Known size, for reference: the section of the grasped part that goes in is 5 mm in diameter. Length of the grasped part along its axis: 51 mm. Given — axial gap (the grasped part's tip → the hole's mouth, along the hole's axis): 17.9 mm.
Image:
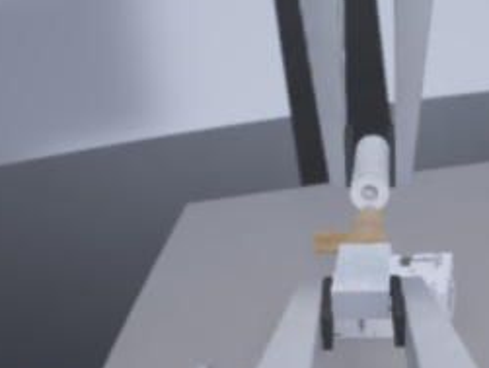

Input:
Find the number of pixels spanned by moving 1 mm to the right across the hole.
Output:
3.3

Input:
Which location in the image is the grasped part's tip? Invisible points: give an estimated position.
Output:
(370, 212)

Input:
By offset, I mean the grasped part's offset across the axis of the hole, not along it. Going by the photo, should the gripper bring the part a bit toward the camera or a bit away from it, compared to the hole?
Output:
A bit away from the camera, 2 mm.

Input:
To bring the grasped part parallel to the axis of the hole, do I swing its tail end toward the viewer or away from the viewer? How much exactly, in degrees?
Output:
3° away

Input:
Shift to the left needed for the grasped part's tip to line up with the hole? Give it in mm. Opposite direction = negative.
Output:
1

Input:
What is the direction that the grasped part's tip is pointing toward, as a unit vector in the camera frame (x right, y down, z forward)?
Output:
[0.01, -0.38, 0.92]

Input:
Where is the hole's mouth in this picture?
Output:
(369, 193)

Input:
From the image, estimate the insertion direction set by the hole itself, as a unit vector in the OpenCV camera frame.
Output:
[0.00, -0.43, 0.90]

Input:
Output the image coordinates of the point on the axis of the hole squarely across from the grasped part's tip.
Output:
(367, 219)
